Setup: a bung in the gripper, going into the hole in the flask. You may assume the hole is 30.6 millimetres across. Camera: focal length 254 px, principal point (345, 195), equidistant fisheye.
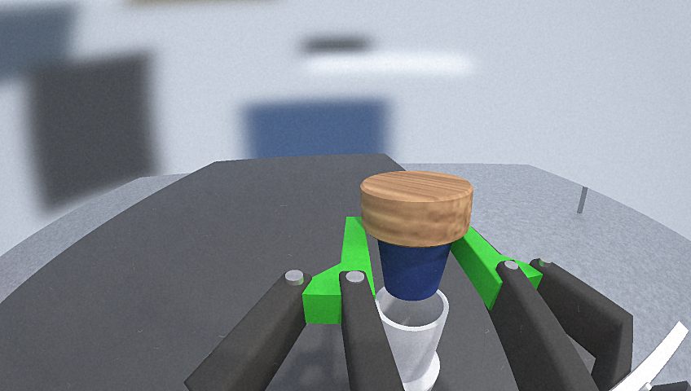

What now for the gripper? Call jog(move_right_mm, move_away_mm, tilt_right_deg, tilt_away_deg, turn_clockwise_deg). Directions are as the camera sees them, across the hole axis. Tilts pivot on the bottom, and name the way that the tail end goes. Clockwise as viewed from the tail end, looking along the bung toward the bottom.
jog(1.5, 1.0, 3, -1, 0)
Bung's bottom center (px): (411, 283)
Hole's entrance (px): (411, 302)
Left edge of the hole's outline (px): (379, 298)
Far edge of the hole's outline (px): (414, 283)
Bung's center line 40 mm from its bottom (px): (416, 195)
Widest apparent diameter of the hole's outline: 65 px
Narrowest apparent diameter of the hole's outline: 43 px
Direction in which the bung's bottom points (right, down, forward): [0.06, 0.96, 0.29]
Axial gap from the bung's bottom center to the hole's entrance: 12 mm
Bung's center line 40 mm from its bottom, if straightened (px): (421, 196)
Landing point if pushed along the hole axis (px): (408, 304)
